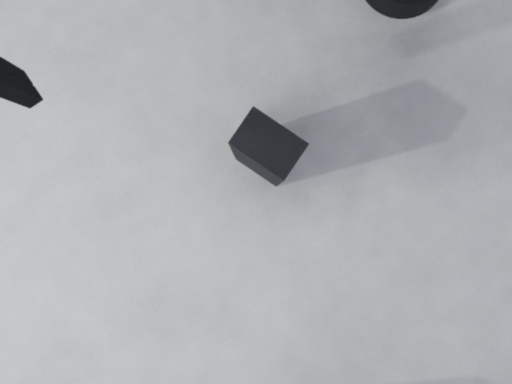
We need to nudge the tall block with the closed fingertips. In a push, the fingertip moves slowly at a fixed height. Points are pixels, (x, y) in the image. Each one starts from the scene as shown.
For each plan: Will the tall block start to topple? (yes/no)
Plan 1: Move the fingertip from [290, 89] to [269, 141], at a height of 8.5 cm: yes
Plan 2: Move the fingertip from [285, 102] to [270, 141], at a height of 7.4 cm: yes
